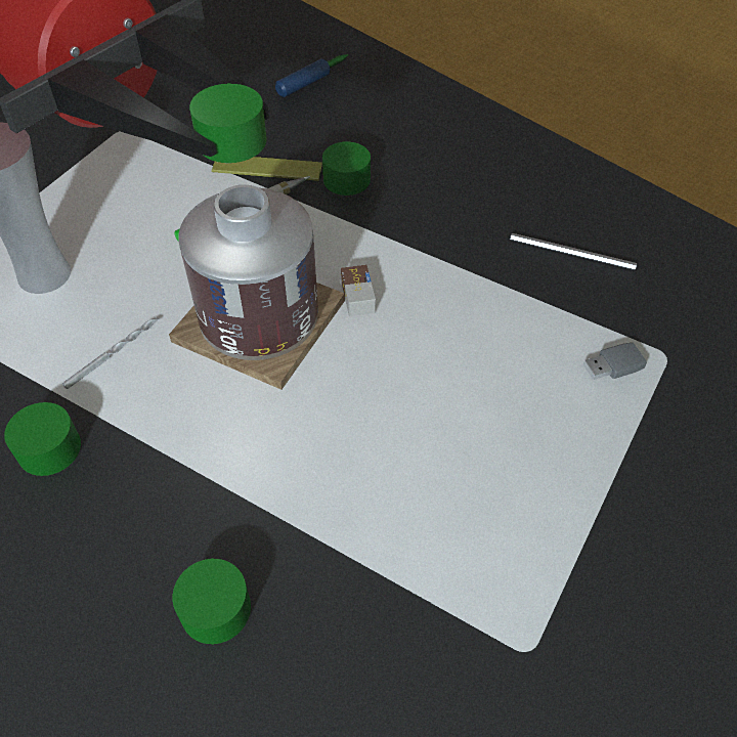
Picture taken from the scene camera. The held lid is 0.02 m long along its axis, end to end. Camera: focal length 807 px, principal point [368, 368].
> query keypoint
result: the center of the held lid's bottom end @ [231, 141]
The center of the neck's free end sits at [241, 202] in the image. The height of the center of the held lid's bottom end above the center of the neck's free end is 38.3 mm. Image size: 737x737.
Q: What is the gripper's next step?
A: It's lined up and straight, so guide it straight on.
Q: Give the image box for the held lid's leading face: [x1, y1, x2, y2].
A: [197, 120, 266, 163]
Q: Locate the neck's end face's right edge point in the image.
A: [268, 198]
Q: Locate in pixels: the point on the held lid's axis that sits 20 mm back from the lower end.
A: [226, 105]
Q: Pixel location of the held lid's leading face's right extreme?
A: [266, 137]
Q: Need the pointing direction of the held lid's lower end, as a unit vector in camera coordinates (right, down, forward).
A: [-0.01, 0.61, 0.80]
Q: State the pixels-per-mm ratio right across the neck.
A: 1.9
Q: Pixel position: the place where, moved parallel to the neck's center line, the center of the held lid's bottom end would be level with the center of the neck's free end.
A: [241, 202]
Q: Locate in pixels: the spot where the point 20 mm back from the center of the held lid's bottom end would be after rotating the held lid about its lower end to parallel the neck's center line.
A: [226, 105]
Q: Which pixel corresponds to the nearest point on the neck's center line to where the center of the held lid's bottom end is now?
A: [232, 141]
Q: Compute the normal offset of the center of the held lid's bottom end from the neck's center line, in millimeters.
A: 0 mm
